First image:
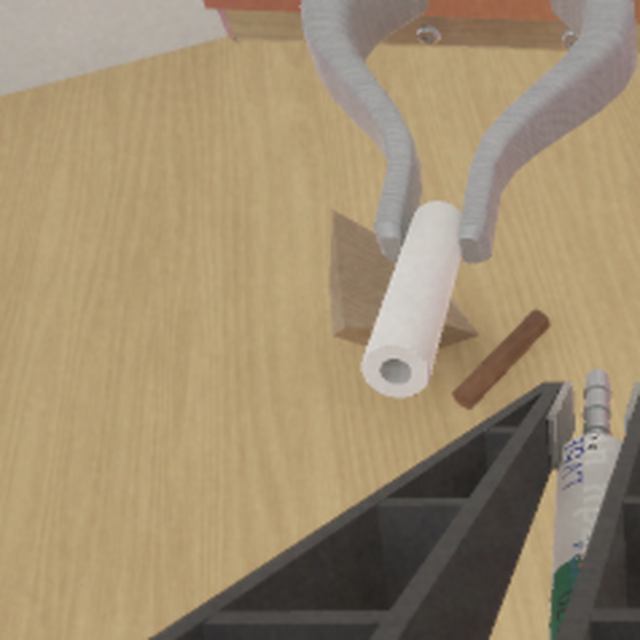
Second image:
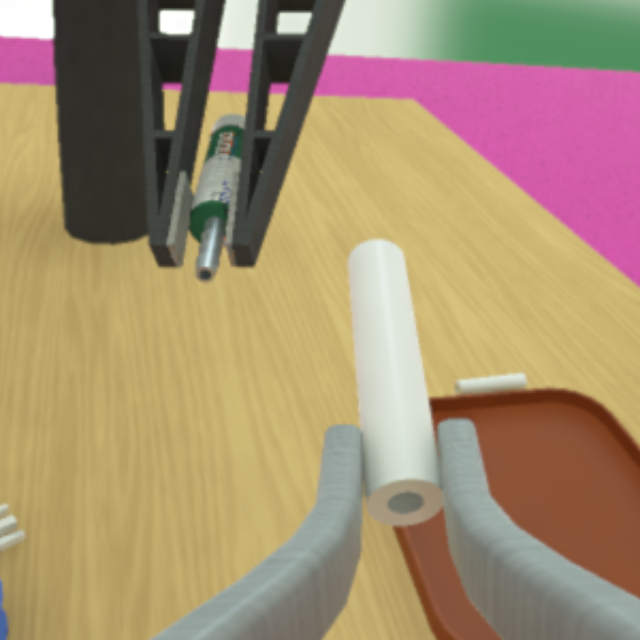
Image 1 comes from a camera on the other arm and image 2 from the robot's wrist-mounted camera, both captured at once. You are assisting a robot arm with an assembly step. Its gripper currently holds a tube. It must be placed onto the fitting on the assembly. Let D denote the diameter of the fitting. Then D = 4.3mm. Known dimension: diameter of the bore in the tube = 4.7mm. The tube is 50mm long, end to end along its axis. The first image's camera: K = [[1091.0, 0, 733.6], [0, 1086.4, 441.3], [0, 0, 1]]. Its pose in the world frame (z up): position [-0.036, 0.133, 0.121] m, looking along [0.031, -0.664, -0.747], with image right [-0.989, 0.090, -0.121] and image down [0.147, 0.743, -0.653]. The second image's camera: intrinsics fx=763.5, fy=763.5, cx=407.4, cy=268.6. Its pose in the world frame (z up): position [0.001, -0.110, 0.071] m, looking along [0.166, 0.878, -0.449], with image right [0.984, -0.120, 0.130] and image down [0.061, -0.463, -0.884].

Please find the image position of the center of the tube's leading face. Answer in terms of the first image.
(395, 371)
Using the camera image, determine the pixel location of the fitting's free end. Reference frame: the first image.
(597, 377)
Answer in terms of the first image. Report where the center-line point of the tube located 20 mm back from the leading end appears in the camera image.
(415, 305)
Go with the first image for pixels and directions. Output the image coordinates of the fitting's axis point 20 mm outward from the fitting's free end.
(598, 299)
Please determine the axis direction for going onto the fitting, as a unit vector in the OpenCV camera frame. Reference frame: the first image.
[0.08, 0.69, -0.72]
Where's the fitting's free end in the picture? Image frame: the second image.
(205, 274)
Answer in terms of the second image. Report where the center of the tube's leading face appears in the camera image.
(376, 261)
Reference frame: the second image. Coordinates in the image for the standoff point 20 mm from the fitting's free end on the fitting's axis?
(190, 343)
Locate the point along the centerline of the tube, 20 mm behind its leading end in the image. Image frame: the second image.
(385, 339)
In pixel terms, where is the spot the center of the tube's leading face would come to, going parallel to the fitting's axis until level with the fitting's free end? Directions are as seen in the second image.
(375, 257)
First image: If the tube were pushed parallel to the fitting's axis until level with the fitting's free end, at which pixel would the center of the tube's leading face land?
(394, 377)
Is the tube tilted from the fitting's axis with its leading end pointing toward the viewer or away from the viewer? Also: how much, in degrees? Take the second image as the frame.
7 deg toward
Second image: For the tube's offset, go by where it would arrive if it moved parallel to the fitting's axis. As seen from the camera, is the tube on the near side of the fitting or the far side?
near
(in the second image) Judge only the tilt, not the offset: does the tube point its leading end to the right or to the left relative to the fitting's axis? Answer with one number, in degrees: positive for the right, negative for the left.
-1
